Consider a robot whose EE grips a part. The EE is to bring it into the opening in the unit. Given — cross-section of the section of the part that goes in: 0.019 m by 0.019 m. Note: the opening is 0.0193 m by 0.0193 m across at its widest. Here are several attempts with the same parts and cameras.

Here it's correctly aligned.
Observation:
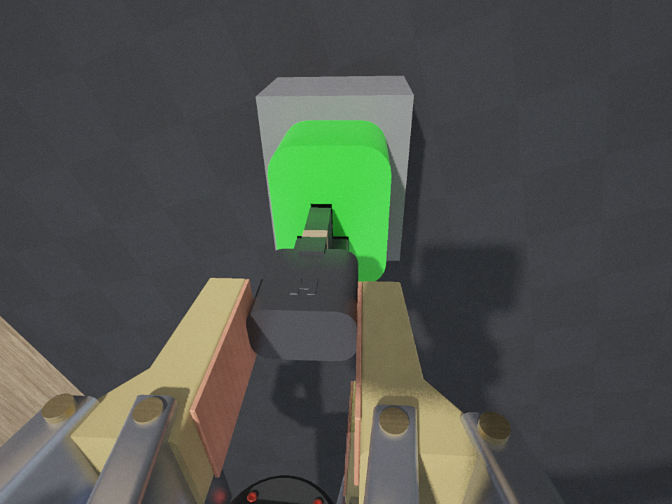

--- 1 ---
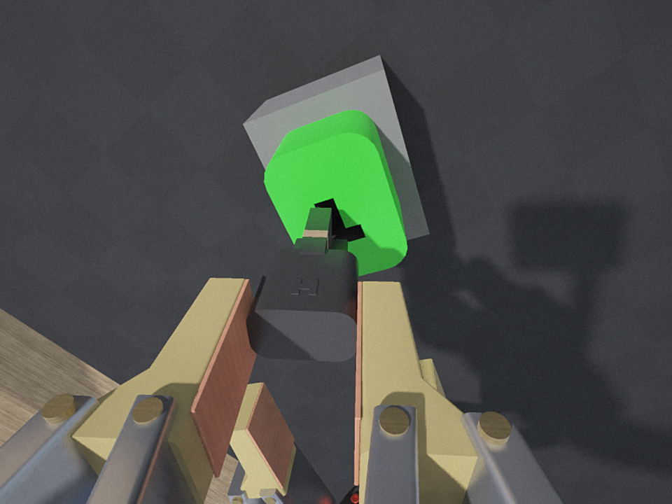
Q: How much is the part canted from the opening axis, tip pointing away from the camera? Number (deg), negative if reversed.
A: +0.1
